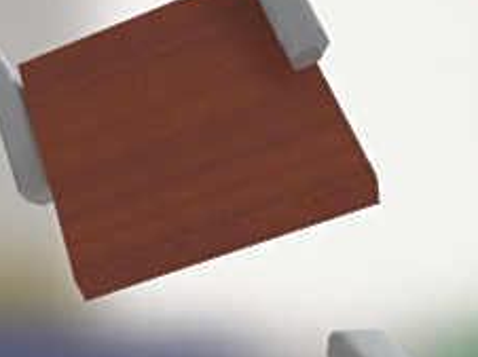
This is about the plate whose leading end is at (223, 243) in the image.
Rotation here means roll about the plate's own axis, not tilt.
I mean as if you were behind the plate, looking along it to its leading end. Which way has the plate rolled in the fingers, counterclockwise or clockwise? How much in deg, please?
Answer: Counterclockwise, 12.1°
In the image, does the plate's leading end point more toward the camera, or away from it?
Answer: Toward
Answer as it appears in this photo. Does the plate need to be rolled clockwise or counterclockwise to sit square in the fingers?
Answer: Counterclockwise
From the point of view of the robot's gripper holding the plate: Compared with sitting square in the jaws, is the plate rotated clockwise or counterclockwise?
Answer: Counterclockwise
